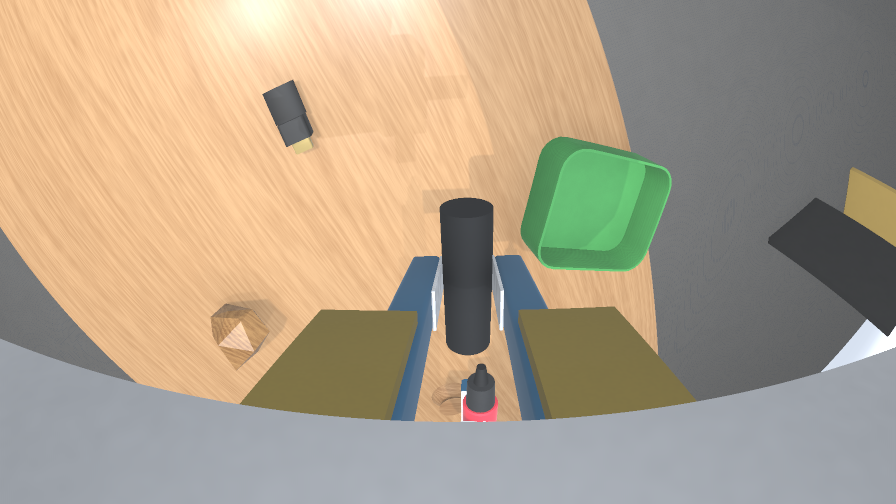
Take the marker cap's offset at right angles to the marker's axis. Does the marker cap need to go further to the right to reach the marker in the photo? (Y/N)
Y
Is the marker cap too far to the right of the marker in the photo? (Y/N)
N
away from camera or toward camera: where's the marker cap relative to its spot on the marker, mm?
away from camera, 0.8 mm
